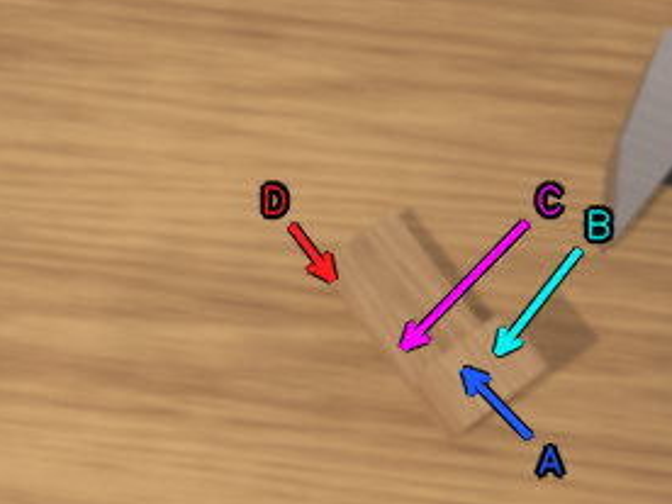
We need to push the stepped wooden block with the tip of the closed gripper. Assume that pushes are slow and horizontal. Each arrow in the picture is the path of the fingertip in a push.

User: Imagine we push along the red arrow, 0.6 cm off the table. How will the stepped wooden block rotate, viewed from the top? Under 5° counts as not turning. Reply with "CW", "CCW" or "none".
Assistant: none
